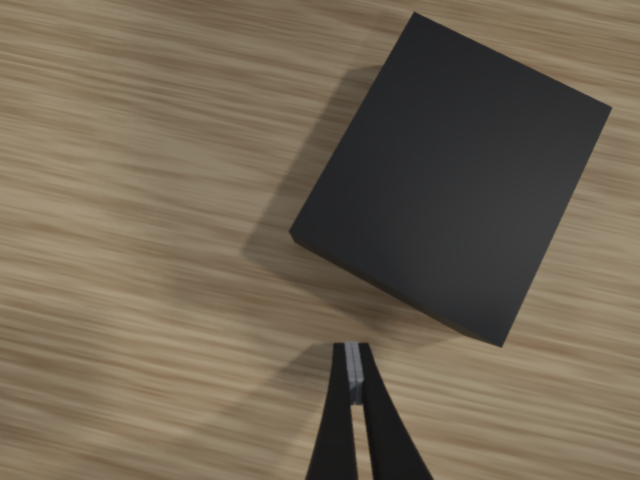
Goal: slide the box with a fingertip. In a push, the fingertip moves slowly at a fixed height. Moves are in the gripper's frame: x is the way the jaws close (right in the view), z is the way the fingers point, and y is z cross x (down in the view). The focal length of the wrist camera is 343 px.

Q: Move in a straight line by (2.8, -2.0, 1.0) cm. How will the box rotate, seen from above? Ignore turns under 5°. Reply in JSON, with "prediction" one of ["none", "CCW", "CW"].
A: {"prediction": "CCW"}
